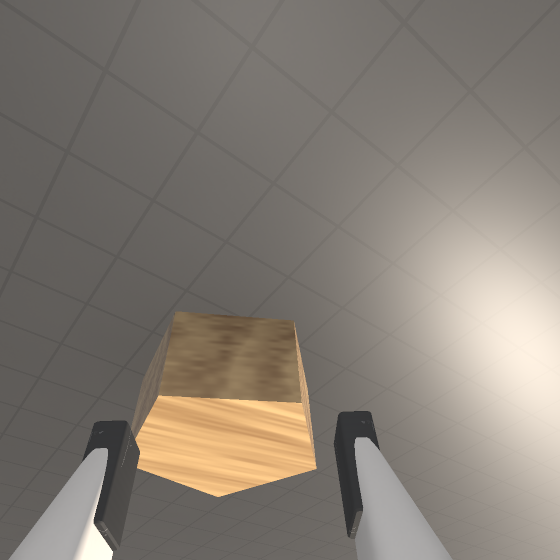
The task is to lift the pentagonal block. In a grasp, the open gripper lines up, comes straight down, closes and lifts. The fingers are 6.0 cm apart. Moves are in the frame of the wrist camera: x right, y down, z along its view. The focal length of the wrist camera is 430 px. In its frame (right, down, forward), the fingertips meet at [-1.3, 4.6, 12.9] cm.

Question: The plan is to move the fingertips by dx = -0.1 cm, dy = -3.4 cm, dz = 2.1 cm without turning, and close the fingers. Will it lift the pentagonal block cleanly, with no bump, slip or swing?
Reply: No
